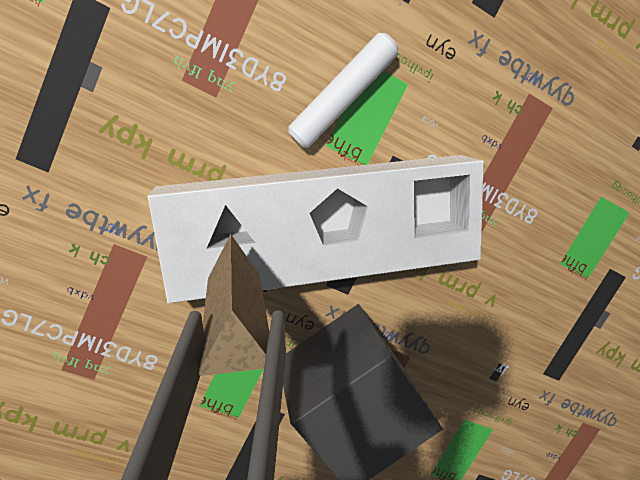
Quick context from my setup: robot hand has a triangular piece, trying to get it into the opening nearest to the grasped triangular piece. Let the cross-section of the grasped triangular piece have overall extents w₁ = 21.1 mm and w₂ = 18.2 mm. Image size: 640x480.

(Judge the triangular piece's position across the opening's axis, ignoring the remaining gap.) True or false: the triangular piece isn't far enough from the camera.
False

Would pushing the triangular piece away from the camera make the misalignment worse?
Yes

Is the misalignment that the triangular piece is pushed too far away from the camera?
Yes

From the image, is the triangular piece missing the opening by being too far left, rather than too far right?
No

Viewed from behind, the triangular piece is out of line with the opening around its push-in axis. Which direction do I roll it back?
Counterclockwise

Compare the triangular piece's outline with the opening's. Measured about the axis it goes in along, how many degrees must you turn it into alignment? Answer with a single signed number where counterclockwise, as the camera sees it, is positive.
+3.3 degrees

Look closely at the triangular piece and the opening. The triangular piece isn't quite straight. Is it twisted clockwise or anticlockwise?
clockwise
